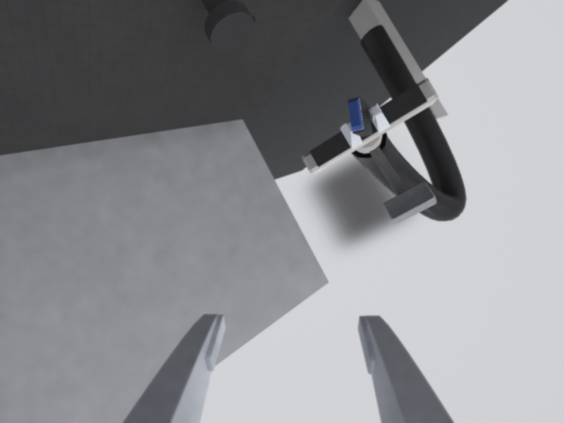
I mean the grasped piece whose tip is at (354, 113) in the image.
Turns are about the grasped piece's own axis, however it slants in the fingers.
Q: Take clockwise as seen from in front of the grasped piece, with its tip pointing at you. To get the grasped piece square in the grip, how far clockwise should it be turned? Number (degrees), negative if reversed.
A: -22
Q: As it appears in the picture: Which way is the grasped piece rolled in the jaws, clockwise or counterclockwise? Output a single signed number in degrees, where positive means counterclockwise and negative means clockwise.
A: -22
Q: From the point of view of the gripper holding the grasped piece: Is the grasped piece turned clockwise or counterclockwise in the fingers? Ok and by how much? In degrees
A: 22 degrees counterclockwise
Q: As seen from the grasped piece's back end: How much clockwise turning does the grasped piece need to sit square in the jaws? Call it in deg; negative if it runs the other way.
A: 22
